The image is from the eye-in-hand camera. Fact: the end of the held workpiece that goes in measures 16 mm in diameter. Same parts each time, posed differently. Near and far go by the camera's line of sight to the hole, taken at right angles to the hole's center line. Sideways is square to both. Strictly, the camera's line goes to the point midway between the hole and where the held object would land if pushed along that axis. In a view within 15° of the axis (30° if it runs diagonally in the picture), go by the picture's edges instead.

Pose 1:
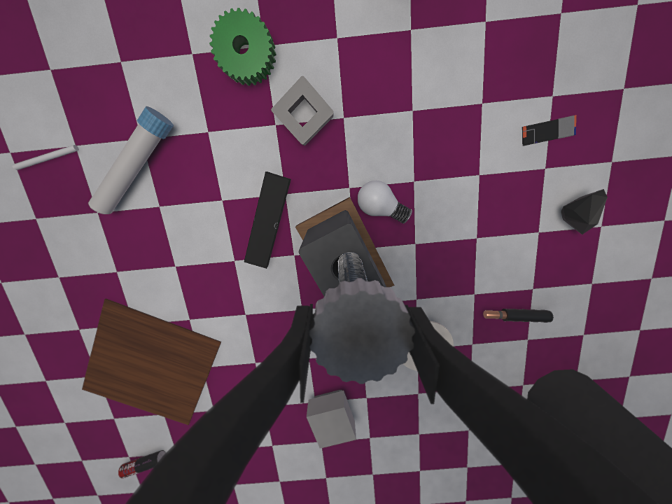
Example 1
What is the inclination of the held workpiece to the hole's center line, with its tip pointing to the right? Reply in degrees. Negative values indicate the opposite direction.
0

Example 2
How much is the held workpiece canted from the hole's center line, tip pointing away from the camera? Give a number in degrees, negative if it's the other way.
0

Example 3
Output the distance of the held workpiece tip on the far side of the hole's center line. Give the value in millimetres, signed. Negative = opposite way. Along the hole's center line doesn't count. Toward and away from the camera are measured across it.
-4

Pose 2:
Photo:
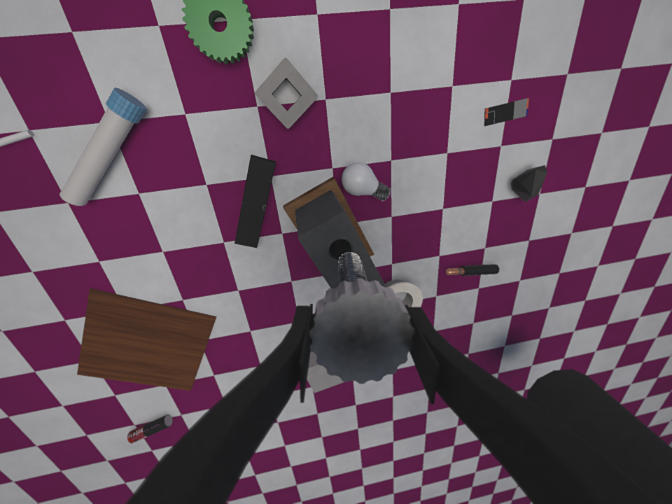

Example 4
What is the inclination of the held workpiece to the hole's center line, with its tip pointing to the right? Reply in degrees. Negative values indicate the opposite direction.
5

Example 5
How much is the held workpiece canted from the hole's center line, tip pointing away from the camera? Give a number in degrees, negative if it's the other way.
13

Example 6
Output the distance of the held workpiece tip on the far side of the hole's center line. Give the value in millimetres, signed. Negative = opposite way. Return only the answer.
-5

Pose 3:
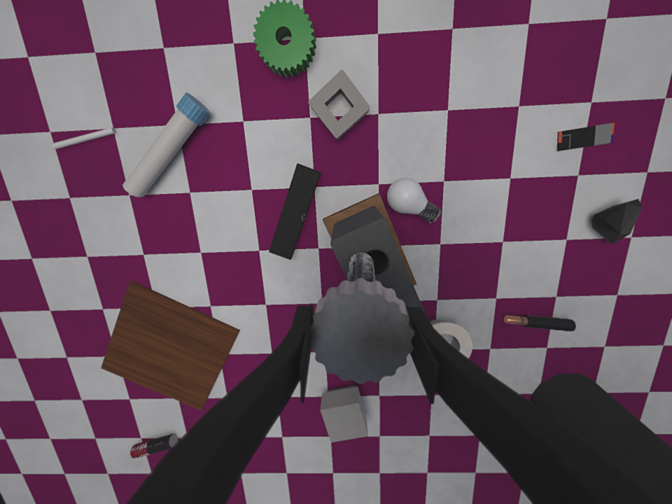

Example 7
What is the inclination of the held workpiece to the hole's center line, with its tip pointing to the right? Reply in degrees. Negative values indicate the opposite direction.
3

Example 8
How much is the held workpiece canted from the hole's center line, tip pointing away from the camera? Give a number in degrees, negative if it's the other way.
1

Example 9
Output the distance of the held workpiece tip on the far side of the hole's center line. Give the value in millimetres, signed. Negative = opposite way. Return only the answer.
-3

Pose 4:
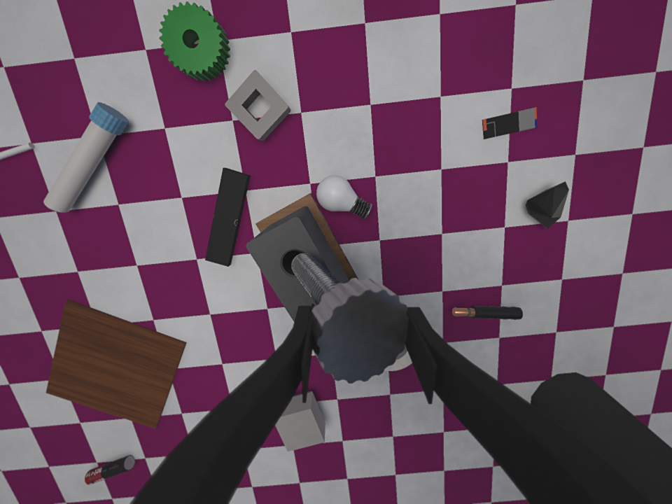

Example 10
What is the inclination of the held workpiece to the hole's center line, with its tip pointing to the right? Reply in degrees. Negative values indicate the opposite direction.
-20

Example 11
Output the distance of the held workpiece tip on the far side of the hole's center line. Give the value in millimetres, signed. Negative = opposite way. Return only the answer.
-2

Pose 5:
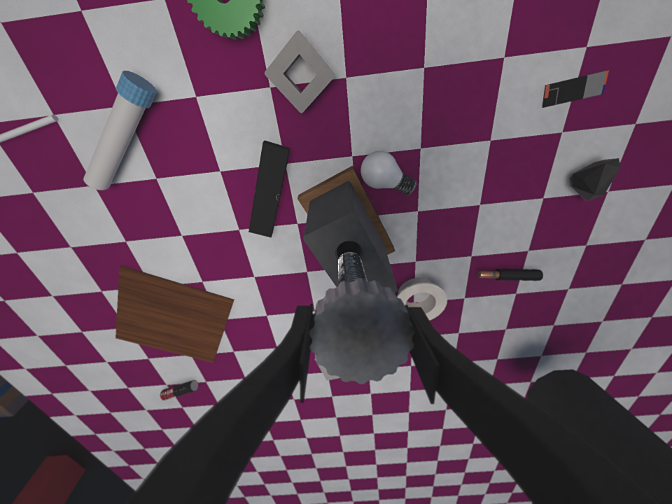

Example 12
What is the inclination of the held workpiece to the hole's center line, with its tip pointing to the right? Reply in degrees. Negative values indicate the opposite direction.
-1

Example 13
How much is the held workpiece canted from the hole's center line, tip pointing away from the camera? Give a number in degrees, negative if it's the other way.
16

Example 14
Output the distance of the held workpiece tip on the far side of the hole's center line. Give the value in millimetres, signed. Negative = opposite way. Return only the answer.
0

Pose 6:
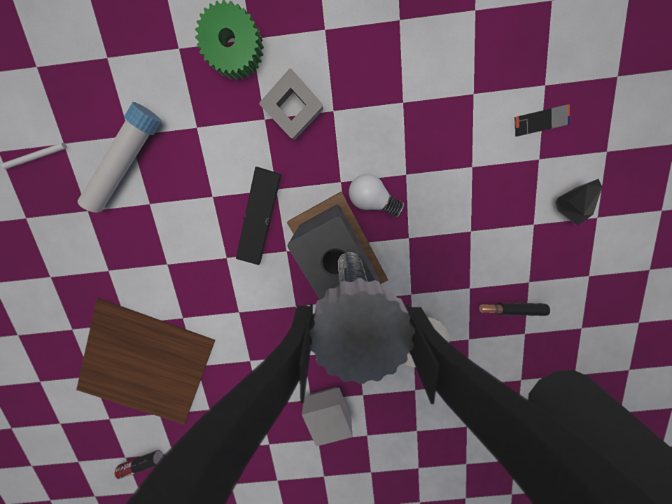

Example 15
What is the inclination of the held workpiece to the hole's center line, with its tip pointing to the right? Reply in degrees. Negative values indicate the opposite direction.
0

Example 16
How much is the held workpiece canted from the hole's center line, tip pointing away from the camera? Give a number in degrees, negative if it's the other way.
0

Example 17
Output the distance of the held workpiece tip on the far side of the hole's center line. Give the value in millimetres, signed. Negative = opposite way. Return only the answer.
1

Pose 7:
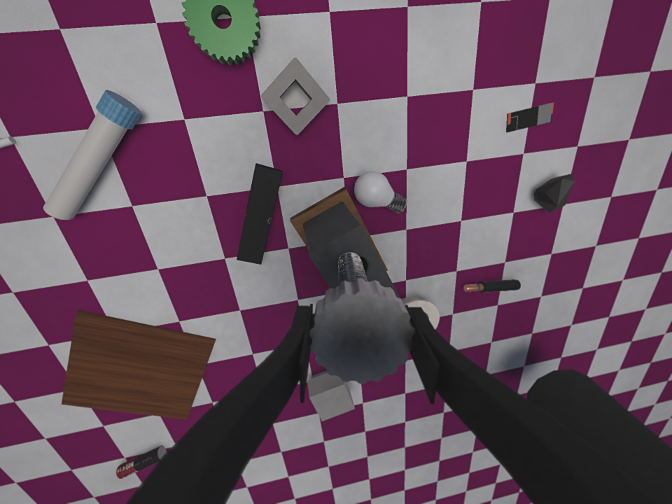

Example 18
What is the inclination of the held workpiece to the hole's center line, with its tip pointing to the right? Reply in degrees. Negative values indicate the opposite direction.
5

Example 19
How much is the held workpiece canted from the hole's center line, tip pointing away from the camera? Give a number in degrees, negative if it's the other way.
11

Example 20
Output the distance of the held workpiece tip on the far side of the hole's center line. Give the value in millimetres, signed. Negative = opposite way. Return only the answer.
-7

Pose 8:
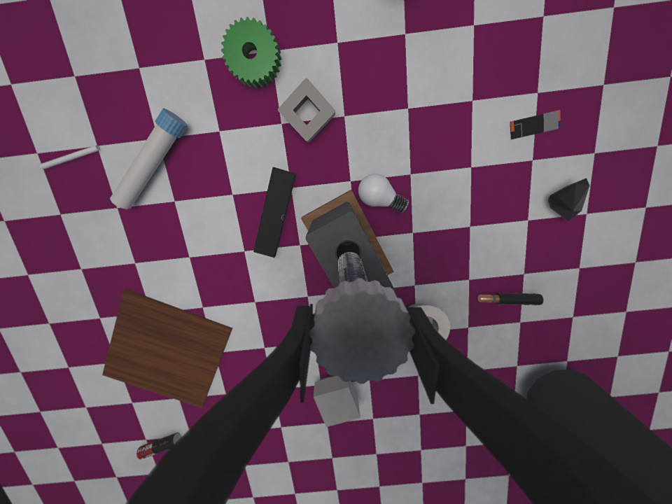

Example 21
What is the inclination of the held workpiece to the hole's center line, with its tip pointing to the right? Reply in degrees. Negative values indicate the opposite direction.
0

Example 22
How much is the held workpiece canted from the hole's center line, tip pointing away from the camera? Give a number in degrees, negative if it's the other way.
0

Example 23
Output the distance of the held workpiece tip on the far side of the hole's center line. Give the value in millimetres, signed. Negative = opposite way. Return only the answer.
0
